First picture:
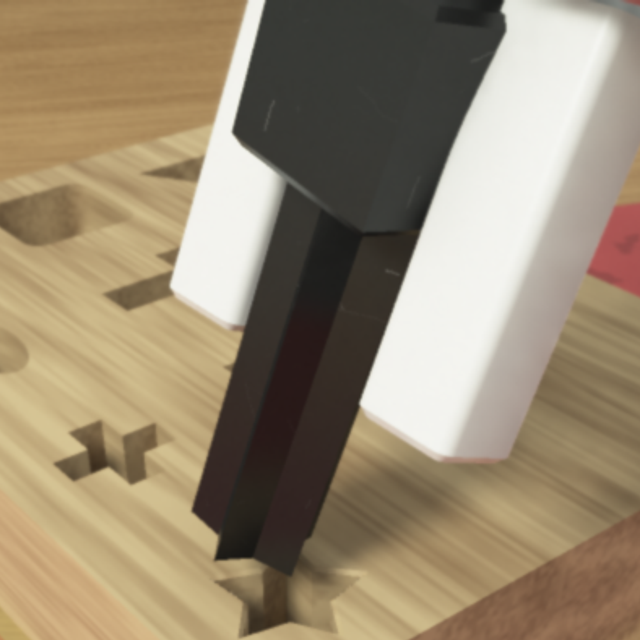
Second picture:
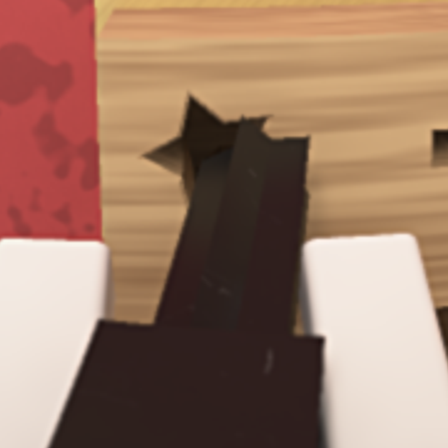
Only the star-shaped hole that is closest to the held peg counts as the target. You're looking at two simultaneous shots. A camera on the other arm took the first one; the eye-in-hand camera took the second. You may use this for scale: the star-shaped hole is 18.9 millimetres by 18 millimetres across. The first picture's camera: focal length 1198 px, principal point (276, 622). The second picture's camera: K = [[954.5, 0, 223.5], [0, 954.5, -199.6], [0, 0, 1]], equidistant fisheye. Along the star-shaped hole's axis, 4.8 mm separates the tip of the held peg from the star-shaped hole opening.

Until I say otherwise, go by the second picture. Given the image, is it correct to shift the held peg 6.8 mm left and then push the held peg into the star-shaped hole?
Not yet. Tilt the held peg's tail end 11 deg right and 13 deg closer to the camera, pivoting on its tip. Then make that move, and slide it straight in.
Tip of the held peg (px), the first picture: (251, 536)
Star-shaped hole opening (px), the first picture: (288, 590)
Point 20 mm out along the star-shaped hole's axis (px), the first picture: (287, 457)
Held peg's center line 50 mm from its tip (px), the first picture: (382, 150)
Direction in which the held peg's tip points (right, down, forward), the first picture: [-0.28, 0.74, 0.62]
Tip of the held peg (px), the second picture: (261, 164)
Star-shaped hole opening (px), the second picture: (212, 158)
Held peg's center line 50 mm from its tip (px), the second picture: (208, 426)
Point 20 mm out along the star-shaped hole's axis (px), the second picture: (214, 206)
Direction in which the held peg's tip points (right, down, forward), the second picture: [0.13, -0.18, 0.97]
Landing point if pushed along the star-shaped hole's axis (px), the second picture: (259, 153)
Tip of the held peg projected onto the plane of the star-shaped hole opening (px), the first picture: (252, 566)
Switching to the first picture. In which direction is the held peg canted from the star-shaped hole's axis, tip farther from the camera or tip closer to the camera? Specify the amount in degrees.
Closer, 1 deg
